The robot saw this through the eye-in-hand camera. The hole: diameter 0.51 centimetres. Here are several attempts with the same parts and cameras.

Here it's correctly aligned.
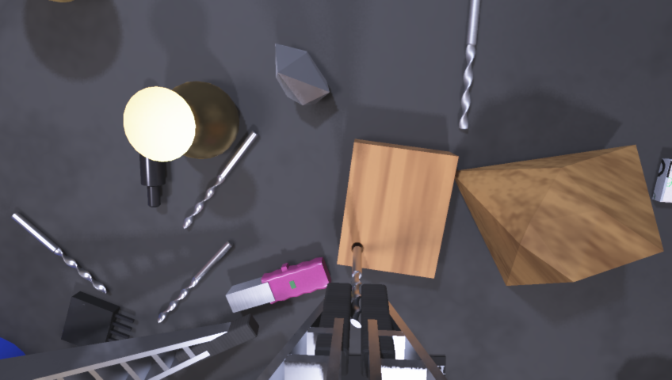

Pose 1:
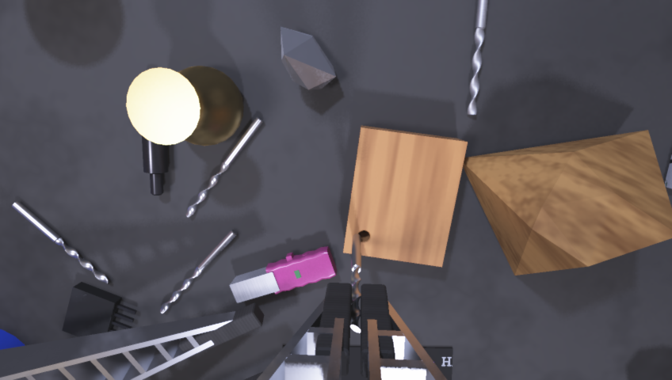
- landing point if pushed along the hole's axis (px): (356, 237)
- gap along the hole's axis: 0.3 mm

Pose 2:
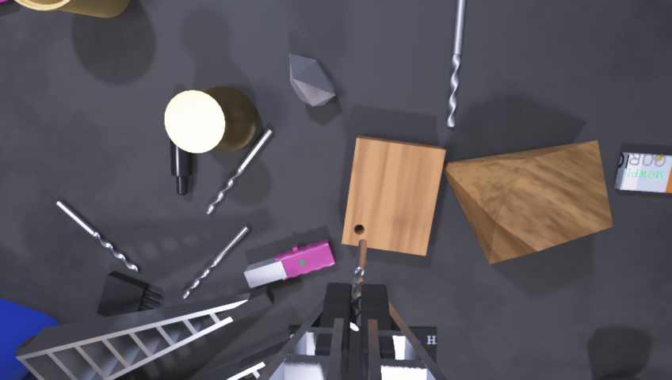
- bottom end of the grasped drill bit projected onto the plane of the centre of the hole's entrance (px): (362, 222)
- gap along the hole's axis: 29.7 mm

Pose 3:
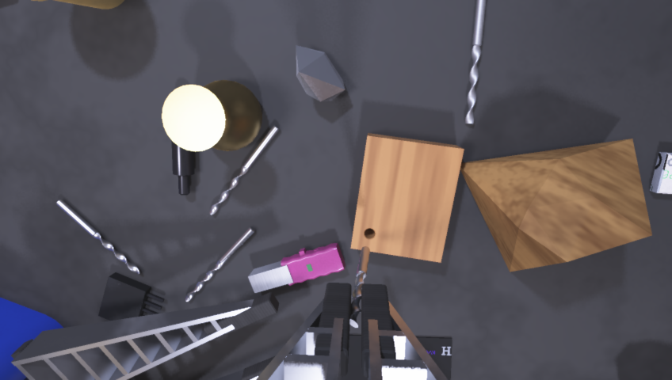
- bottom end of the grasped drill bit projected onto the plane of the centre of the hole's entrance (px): (366, 236)
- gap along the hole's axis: 17.6 mm

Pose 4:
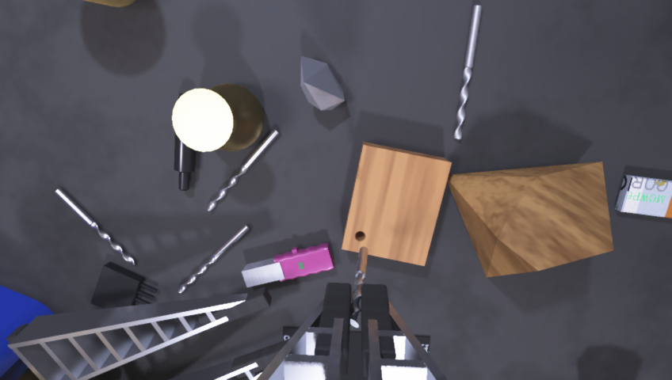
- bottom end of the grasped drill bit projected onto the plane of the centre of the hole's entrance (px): (363, 229)
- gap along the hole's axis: 29.0 mm

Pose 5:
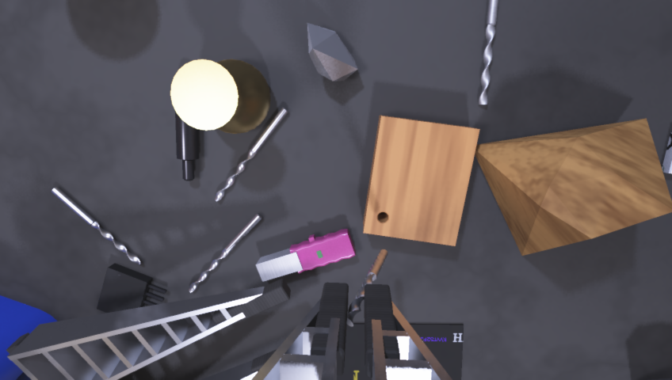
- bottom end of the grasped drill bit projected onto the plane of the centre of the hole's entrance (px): (381, 240)
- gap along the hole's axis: 16.4 mm

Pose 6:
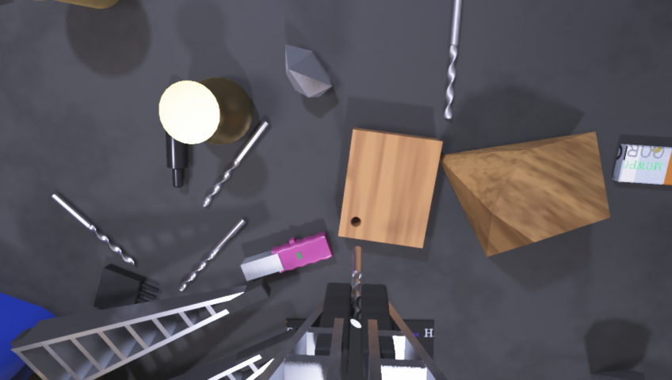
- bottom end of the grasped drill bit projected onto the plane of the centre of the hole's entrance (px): (357, 228)
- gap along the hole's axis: 29.6 mm

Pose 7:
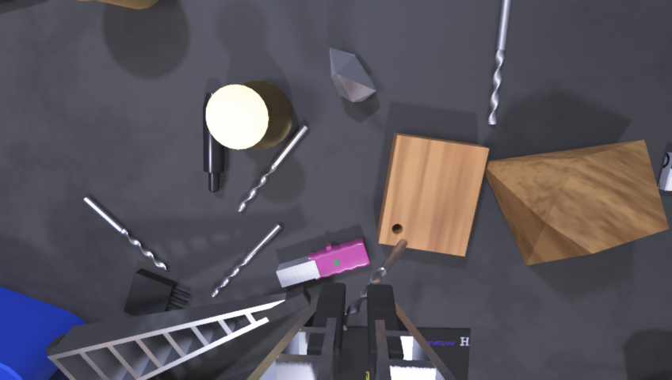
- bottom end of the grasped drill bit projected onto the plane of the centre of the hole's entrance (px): (397, 221)
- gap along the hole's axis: 30.3 mm
